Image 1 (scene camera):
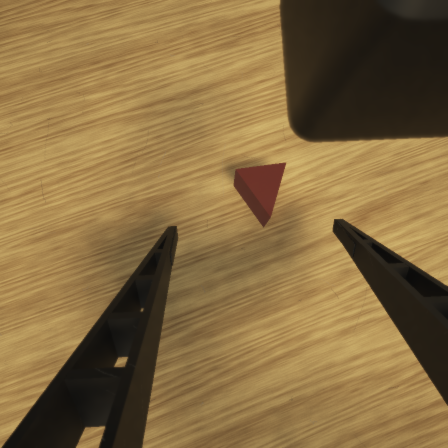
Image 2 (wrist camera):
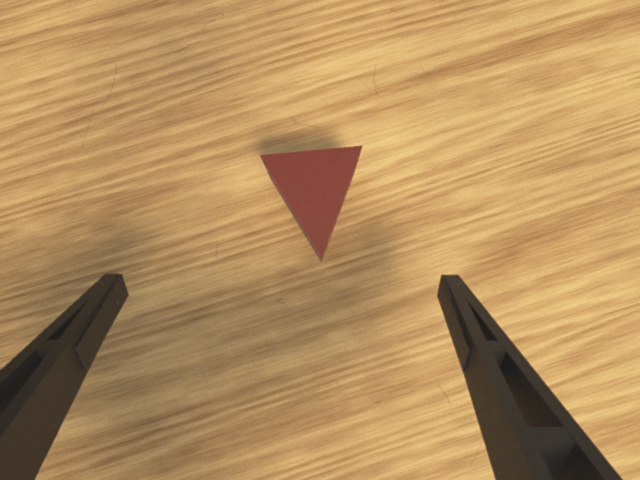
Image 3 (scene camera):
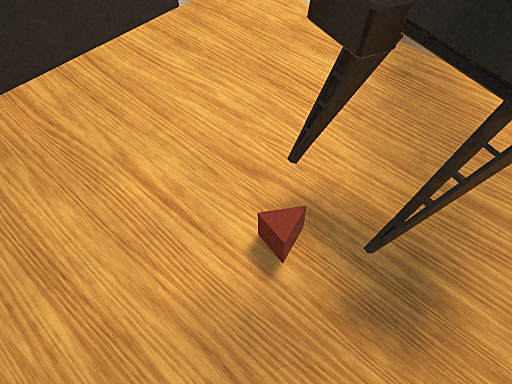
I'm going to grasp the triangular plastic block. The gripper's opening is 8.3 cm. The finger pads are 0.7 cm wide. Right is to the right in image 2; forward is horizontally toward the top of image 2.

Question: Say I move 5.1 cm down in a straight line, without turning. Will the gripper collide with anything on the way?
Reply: Yes
